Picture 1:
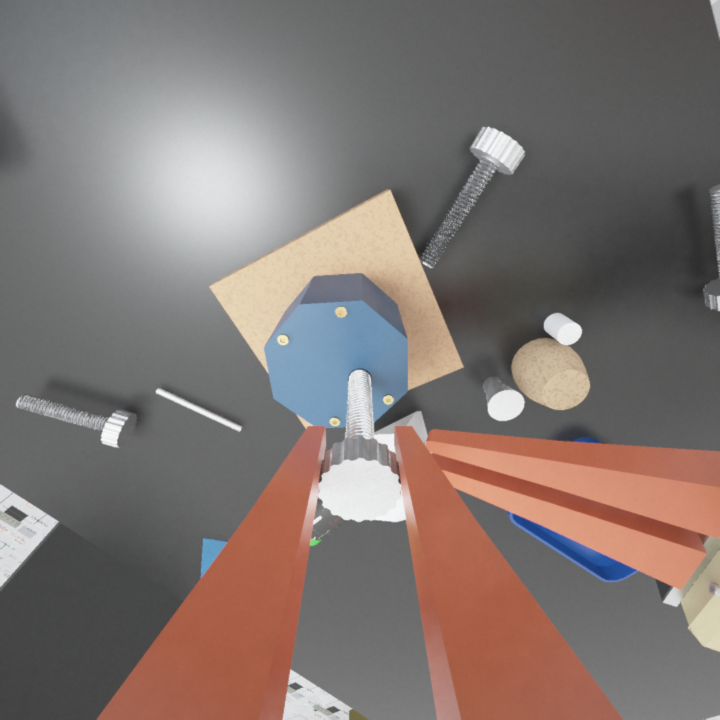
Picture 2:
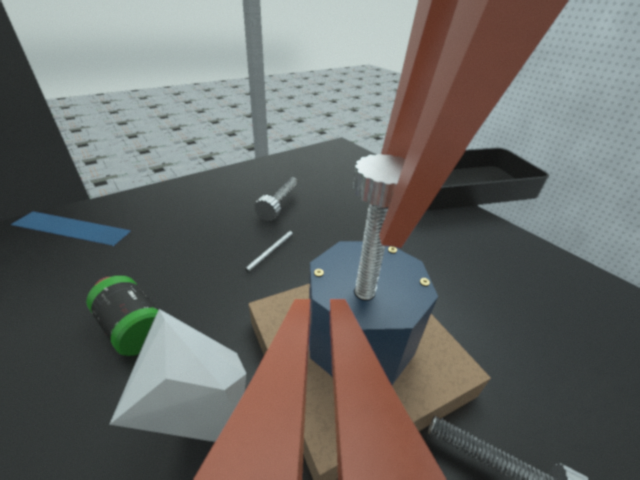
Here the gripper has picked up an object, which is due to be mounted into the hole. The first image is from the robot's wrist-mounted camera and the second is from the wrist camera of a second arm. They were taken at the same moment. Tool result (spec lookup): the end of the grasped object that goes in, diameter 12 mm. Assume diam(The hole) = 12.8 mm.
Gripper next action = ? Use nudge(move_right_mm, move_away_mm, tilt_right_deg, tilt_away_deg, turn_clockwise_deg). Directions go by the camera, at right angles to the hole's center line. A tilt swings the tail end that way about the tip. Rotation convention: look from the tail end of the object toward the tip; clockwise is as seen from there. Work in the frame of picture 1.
nudge(0.1, 0.2, 0, 0, 0)
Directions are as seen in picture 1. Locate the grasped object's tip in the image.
(359, 378)
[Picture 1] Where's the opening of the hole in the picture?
(360, 379)
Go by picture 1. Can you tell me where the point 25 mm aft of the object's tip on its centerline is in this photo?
(359, 404)
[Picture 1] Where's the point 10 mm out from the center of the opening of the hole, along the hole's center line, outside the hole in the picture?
(359, 388)
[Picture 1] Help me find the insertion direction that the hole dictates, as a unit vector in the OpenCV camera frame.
[0.00, -0.44, 0.90]
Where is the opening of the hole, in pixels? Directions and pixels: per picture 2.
(364, 292)
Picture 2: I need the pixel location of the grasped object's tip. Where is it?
(364, 292)
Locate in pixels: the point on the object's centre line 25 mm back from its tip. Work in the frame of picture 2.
(371, 260)
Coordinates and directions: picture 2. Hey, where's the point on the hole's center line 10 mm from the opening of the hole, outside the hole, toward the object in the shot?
(366, 280)
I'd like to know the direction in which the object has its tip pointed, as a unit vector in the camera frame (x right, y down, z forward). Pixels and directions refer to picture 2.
[-0.05, 0.78, 0.62]
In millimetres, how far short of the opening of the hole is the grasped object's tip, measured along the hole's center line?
0 mm
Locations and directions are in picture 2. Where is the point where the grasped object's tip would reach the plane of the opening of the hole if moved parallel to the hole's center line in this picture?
(364, 292)
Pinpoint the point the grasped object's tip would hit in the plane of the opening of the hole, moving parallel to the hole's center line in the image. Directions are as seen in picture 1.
(359, 378)
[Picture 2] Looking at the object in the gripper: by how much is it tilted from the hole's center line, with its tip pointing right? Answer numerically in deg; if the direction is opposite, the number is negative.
0.0
